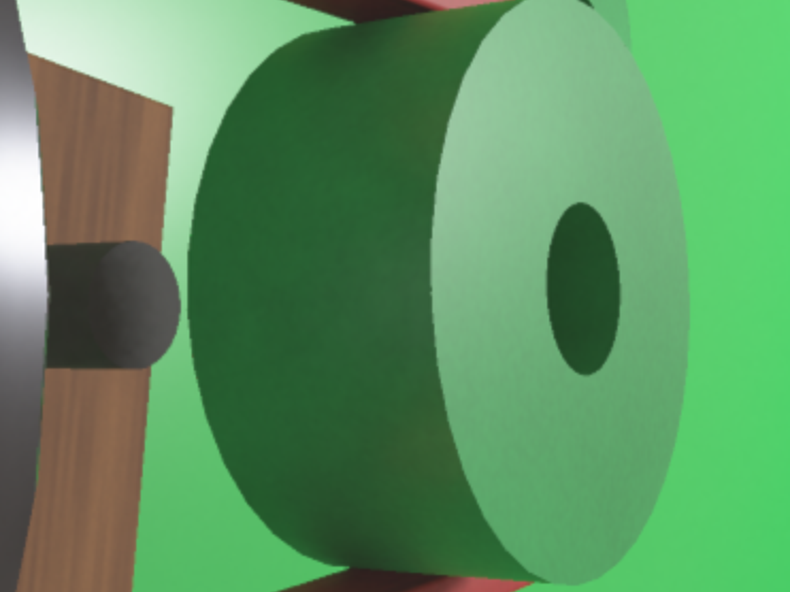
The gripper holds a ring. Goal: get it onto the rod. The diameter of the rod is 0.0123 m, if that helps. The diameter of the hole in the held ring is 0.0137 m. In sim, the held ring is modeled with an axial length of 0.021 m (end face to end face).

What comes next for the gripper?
Move the ring 0.9 mm towards the camera. Then guide it straight on.
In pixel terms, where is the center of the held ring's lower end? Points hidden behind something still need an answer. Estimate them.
(368, 297)
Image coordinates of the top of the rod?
(136, 305)
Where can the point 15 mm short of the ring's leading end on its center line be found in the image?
(520, 291)
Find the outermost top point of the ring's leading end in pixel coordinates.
(360, 32)
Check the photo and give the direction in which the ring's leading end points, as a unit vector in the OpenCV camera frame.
[-0.88, 0.03, 0.48]
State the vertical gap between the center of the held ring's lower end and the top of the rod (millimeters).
26.0
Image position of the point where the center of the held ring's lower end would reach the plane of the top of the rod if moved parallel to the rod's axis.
(142, 300)
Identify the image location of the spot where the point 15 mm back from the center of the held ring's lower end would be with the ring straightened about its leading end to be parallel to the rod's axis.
(521, 294)
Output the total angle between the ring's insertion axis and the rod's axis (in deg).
1.2
